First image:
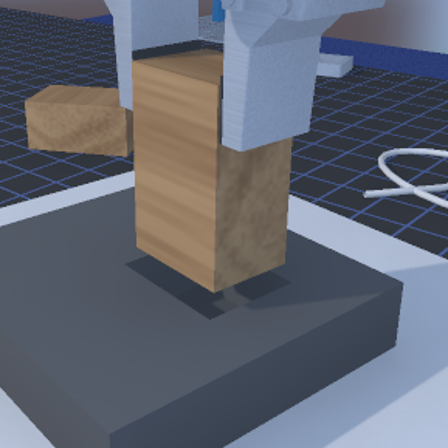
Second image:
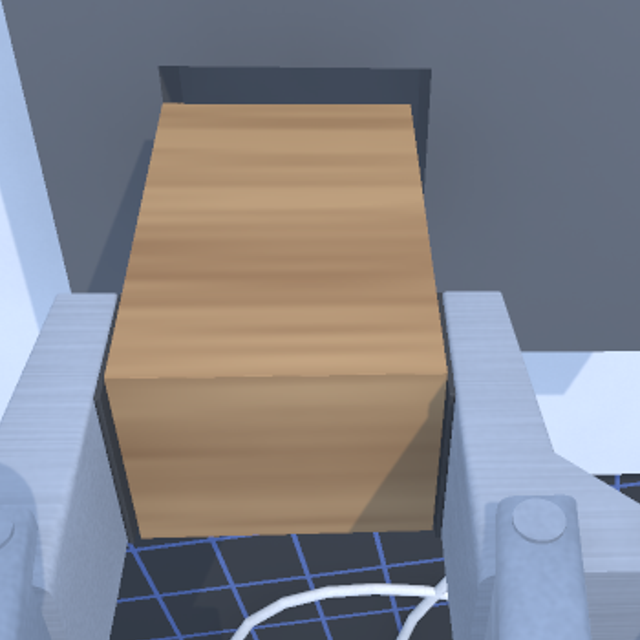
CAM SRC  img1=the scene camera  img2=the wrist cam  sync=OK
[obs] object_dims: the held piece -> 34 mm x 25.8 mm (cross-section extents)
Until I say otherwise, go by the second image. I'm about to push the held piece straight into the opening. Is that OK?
Yes. It's lined up and straight, so slide it straight in.
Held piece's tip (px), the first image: [208, 255]
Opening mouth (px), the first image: [206, 273]
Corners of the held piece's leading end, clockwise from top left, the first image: [136, 246], [204, 223], [284, 263], [213, 293]
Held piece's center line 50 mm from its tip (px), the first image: [211, 81]
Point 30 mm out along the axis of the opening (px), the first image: [206, 175]
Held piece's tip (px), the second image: [291, 183]
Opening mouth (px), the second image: [299, 161]
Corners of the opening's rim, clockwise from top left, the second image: [158, 65], [431, 68], [421, 243], [182, 243]
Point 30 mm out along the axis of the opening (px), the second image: [295, 283]
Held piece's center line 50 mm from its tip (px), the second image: [284, 433]
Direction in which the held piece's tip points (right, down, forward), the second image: [-0.06, -0.70, 0.71]
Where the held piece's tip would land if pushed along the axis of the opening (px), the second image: [292, 161]
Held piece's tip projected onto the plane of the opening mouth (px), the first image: [208, 274]

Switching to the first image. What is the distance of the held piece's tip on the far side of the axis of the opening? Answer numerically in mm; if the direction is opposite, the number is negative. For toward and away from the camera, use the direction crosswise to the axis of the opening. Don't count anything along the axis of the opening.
-0.8

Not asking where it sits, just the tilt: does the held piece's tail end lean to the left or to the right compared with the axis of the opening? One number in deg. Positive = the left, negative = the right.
-0.3
